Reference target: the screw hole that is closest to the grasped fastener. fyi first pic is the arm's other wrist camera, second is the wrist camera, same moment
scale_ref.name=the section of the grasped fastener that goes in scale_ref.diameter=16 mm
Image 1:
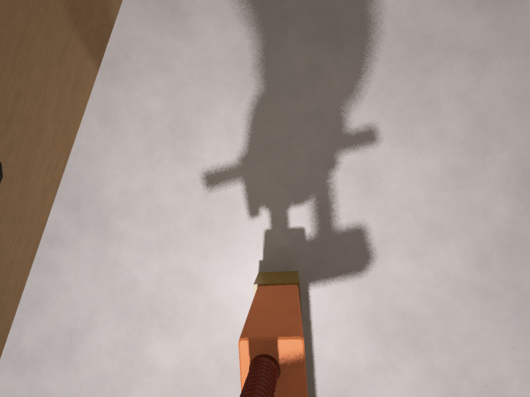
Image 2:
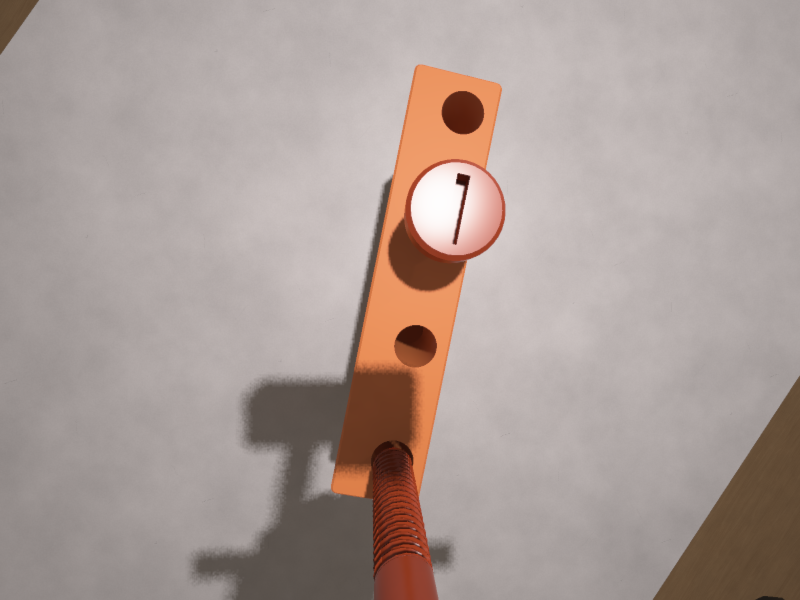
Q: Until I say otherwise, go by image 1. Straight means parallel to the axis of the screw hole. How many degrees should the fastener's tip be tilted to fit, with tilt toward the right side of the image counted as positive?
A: -5°
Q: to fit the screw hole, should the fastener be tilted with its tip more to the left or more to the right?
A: left
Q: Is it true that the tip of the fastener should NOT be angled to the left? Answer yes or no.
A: no
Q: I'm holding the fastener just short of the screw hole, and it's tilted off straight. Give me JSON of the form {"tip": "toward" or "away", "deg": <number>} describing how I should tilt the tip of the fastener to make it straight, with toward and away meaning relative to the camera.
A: {"tip": "toward", "deg": 3}
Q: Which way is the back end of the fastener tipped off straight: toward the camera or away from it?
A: The back end is tipped toward the camera.
